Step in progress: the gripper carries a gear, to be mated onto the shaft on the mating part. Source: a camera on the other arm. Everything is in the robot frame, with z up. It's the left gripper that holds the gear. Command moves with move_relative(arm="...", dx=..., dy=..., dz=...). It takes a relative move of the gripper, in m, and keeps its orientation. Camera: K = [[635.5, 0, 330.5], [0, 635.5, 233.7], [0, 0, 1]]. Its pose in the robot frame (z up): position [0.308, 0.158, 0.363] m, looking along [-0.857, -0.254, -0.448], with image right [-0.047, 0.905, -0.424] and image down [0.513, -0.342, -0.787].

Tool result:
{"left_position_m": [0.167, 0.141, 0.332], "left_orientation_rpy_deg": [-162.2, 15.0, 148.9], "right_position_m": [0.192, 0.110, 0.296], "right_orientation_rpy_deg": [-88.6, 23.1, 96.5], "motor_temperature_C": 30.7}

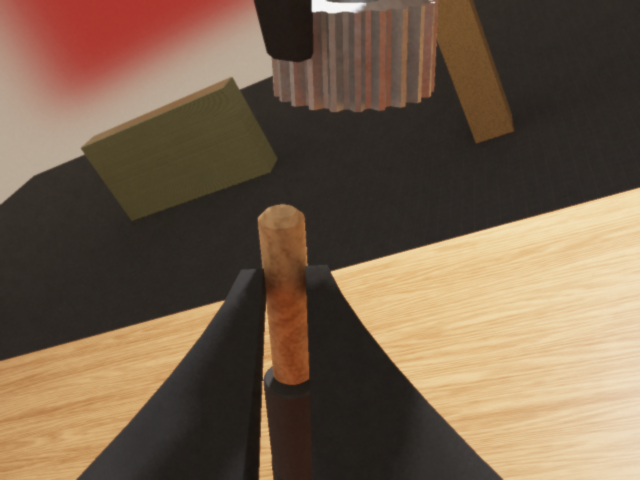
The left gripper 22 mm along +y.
move_relative(arm="left", dx=0.000, dy=0.022, dz=0.000)
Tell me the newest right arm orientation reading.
[-88.6, 23.1, 96.5]
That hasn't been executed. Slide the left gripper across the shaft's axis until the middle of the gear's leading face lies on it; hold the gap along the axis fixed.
move_relative(arm="left", dx=0.020, dy=-0.014, dz=0.007)
